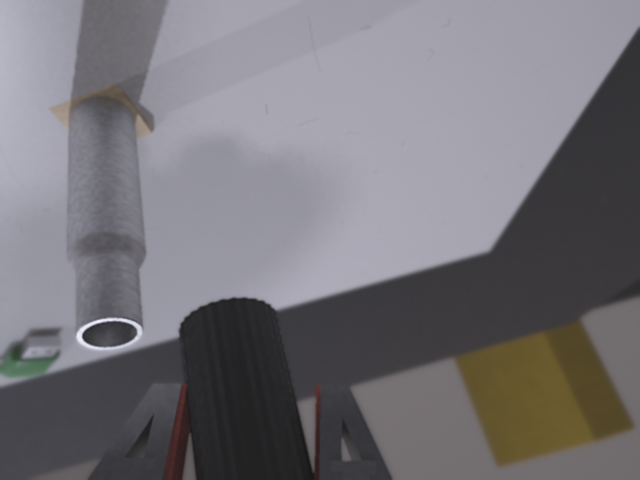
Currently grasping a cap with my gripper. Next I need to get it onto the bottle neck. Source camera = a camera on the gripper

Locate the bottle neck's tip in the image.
(110, 334)

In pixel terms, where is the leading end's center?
(228, 324)

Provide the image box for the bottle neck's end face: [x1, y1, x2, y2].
[75, 317, 143, 350]

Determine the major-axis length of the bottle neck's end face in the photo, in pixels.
68

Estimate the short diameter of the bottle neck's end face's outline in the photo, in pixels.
32

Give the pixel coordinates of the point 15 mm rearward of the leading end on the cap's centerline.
(242, 404)

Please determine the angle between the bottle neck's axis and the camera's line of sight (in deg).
60

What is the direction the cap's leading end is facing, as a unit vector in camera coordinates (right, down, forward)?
[-0.24, -0.78, 0.58]

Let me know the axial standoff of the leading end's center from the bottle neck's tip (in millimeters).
2.0

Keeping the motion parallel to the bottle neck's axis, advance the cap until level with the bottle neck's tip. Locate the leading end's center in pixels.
(226, 314)

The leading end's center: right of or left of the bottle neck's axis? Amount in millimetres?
19.8 mm right

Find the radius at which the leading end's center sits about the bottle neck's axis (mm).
19.9
